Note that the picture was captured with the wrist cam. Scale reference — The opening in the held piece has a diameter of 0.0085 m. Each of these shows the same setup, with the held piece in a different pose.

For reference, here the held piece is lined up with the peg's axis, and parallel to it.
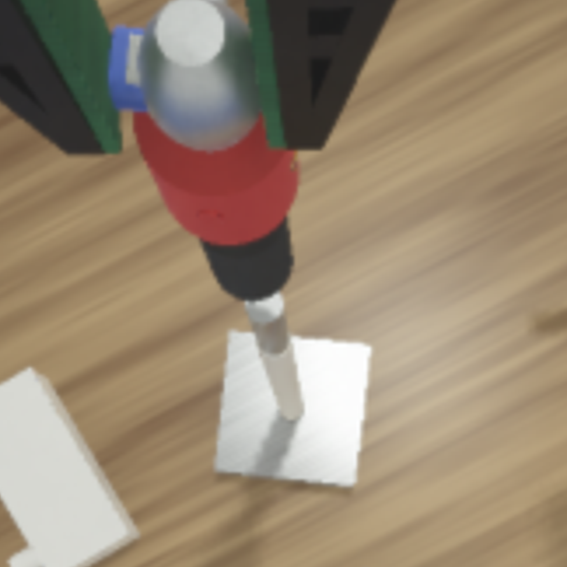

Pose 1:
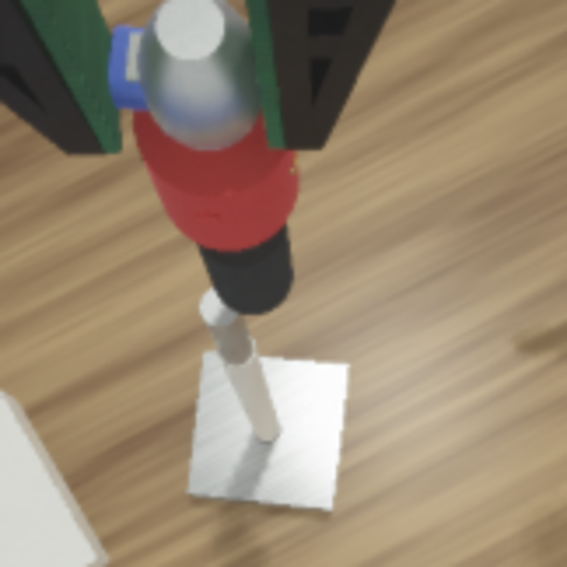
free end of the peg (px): [220, 306]

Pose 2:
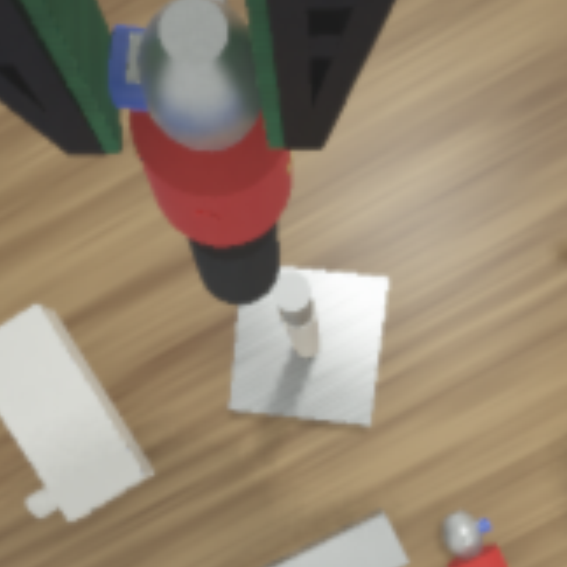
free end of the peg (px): [291, 291]
